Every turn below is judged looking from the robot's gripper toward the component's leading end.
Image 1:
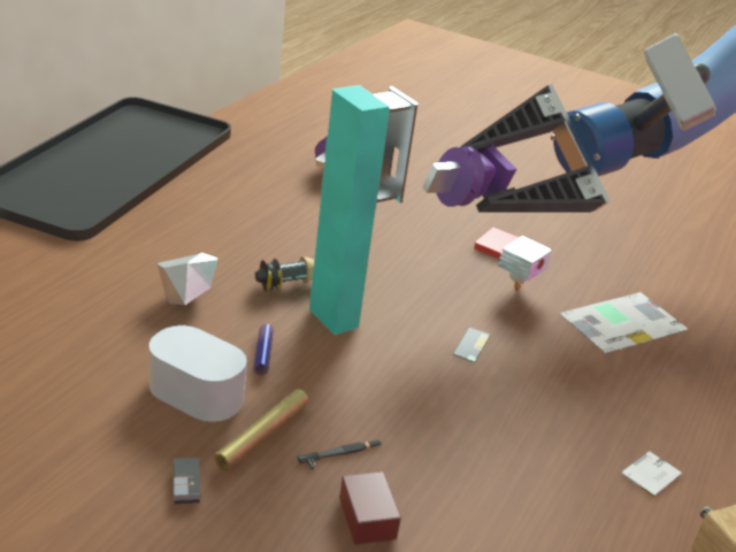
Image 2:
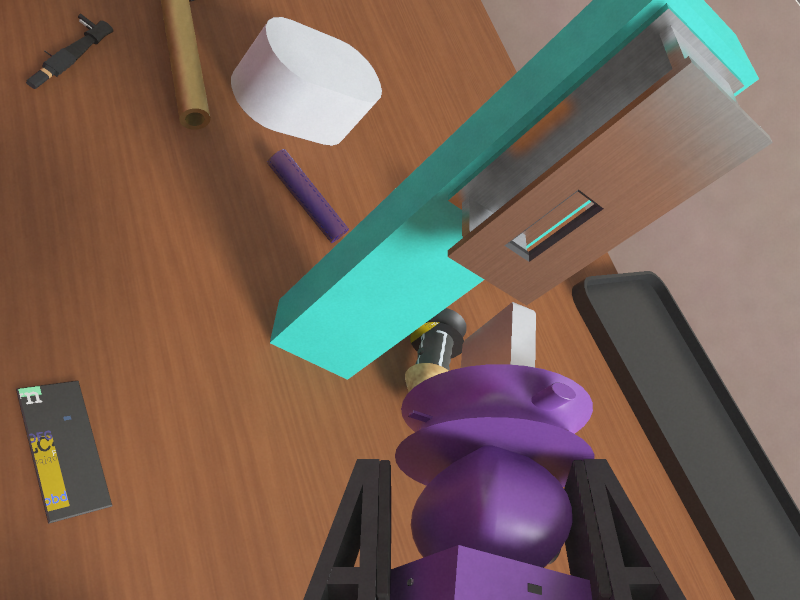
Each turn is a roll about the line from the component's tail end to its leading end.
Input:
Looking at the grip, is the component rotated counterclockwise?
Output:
No
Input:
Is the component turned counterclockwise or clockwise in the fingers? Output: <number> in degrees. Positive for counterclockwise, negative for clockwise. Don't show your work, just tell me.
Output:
-26.7
